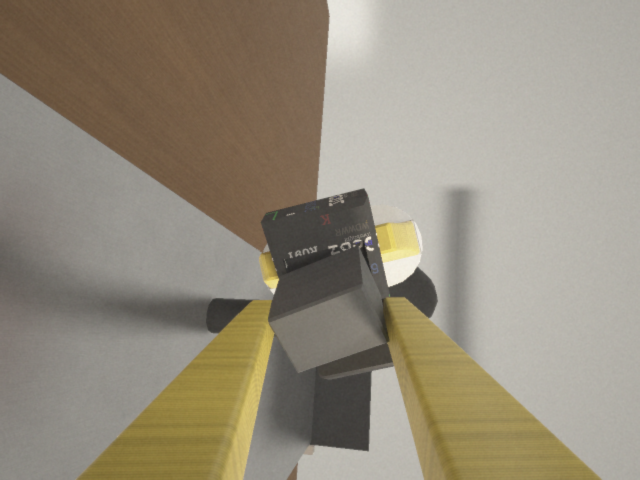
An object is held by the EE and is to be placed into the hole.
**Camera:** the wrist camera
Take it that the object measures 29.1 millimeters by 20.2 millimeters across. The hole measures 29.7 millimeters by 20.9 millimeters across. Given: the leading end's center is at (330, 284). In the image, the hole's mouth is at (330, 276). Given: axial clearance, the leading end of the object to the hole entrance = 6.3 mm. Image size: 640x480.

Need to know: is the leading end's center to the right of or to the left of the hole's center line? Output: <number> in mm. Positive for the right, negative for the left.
0.0
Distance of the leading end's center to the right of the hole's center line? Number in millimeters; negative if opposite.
0.0
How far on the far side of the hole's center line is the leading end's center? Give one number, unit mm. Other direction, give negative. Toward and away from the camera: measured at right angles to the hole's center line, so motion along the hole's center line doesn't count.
0.2
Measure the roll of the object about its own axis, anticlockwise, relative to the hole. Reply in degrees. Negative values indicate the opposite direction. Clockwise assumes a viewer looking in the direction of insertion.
10
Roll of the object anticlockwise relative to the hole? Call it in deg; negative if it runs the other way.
10
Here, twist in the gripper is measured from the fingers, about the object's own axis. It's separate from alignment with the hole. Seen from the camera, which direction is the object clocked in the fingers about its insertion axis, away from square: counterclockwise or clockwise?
counterclockwise
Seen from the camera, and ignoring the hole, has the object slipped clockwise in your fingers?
No
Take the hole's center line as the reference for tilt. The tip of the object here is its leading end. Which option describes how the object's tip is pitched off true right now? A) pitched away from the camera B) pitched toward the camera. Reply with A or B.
B
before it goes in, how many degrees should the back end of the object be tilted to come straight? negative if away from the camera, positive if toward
+3°
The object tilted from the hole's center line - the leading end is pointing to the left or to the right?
Right
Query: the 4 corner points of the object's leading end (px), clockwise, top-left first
(283, 276), (356, 246), (377, 292), (306, 318)
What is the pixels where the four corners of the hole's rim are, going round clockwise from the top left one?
(282, 259), (364, 240), (376, 292), (298, 310)
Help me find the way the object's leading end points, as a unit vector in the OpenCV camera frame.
[0.04, -0.39, 0.92]
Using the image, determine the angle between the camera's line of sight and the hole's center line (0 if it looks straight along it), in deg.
24°
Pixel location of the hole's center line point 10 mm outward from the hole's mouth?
(330, 288)
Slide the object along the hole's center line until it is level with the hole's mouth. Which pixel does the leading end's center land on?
(330, 276)
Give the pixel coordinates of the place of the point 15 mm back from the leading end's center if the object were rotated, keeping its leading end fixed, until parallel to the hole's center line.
(331, 304)
